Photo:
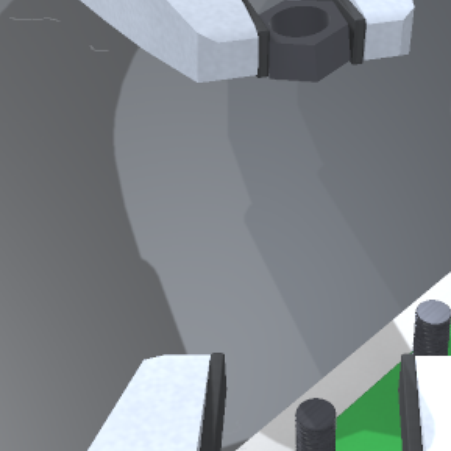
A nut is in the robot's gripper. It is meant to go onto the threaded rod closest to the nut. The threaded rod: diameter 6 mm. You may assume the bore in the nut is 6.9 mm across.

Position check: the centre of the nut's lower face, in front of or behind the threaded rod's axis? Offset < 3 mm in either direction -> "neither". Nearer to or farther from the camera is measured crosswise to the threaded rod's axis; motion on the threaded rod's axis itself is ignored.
Behind
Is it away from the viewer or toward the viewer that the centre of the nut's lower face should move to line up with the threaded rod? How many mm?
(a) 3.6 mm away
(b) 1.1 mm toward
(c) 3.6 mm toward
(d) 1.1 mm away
c
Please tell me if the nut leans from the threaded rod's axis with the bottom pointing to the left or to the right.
Right
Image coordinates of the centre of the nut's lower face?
[303, 59]
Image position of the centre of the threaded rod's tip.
[315, 412]
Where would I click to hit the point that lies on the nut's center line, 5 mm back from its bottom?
[299, 21]
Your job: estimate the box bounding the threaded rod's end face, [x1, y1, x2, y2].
[295, 397, 336, 429]
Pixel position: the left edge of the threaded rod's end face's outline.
[295, 413]
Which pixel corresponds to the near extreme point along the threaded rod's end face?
[316, 429]
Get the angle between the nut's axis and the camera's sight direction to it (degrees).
58
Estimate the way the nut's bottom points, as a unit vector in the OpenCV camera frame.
[0.05, 0.80, 0.60]
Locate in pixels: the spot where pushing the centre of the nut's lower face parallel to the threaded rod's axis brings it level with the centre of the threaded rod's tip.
[304, 393]
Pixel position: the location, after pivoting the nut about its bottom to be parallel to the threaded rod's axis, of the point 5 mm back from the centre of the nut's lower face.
[303, 20]
